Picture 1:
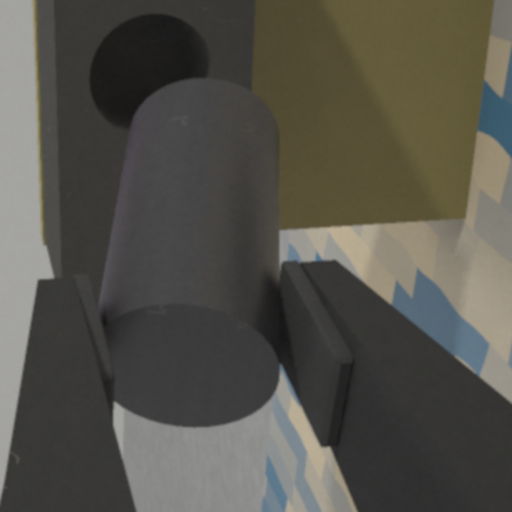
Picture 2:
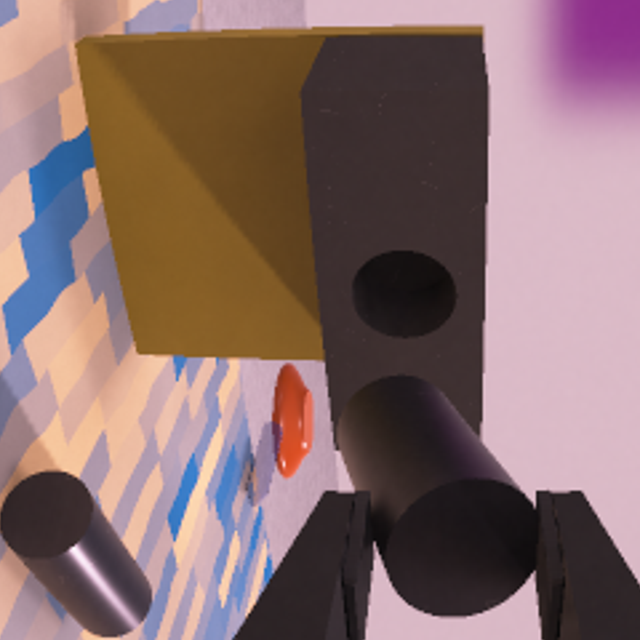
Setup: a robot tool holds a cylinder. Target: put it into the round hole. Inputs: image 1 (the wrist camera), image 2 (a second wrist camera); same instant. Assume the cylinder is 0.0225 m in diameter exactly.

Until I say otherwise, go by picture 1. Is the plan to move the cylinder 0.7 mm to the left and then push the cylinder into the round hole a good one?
No. That move goes the wrong way. Tilt the cylinder's rear end 14.1° to the right and 21.0° toward the top of the picture, pivoting on its tip. Move the cylinder 0.7 mm to the right. Then push it straight in.
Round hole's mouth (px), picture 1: (151, 76)
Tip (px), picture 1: (203, 140)
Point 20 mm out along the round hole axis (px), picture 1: (172, 101)
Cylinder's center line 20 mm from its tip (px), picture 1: (195, 226)
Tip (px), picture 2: (397, 432)
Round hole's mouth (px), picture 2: (403, 295)
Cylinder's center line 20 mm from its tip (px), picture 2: (422, 475)
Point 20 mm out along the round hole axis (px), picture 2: (399, 348)
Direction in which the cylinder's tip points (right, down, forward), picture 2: [-0.27, -0.09, 0.96]
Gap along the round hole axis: 45.3 mm
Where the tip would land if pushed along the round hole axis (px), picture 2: (406, 296)
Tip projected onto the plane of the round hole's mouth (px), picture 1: (147, 75)
